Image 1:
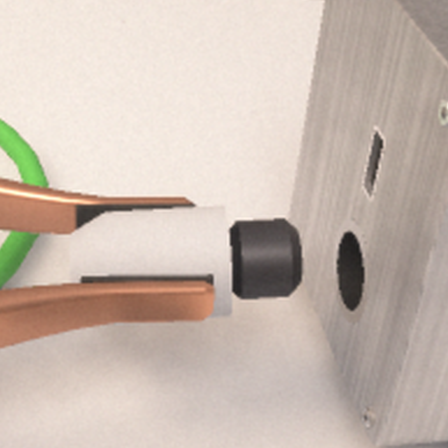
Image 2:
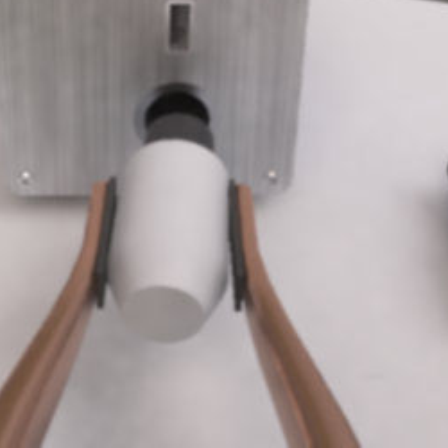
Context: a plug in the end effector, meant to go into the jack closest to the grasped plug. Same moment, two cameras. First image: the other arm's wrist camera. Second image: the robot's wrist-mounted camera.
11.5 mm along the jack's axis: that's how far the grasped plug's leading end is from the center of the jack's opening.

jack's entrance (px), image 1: (350, 270)
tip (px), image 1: (298, 256)
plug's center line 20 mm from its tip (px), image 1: (196, 262)
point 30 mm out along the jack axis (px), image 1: (203, 276)
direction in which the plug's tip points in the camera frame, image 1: [1.00, -0.06, 0.03]
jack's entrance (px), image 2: (177, 120)
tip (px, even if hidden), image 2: (180, 134)
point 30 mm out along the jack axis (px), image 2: (181, 208)
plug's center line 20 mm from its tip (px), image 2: (173, 204)
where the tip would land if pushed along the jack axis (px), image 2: (178, 104)
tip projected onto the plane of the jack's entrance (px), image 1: (354, 254)

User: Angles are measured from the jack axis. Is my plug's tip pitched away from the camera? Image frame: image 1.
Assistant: No.

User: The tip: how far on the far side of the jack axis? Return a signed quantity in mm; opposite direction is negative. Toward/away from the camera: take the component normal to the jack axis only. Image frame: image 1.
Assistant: -2.8

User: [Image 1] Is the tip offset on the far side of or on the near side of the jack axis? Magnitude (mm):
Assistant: near side, 2.8 mm

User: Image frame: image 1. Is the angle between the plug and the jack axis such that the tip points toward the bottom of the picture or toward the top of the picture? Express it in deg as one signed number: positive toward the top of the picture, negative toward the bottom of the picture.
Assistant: 1
